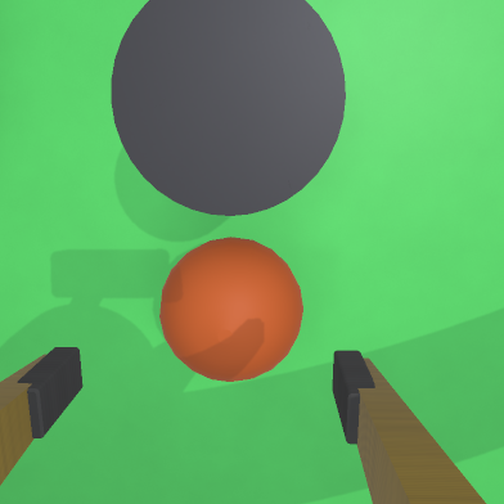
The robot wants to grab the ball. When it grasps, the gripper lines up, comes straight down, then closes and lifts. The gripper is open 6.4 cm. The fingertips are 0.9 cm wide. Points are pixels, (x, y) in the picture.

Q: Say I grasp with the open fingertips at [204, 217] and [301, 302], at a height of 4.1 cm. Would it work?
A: No
